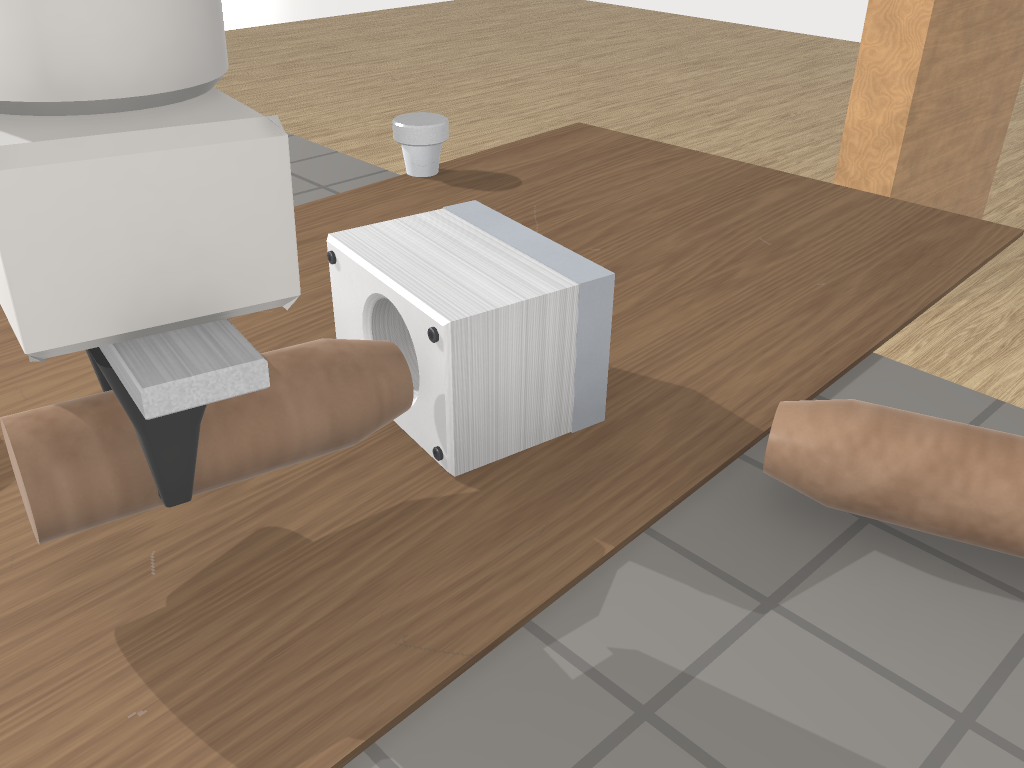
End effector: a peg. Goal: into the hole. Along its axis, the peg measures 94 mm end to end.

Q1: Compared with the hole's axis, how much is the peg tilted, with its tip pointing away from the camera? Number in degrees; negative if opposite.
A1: 1
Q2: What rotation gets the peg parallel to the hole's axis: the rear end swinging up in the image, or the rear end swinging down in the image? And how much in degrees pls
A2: 2° down
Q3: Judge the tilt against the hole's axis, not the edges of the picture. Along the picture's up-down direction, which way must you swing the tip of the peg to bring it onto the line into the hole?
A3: Upward
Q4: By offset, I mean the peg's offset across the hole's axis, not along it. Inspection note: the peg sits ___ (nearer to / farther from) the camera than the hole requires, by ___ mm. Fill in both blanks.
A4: Nearer to, 15.6 mm
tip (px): (395, 376)
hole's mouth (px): (389, 351)
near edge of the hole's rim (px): (410, 344)
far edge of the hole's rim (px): (371, 357)
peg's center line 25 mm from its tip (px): (309, 400)
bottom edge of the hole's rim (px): (405, 401)
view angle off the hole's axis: 67°
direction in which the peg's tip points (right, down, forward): [0.83, -0.25, 0.50]
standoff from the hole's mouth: 0.71 cm
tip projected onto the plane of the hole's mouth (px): (418, 369)
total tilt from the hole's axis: 2°
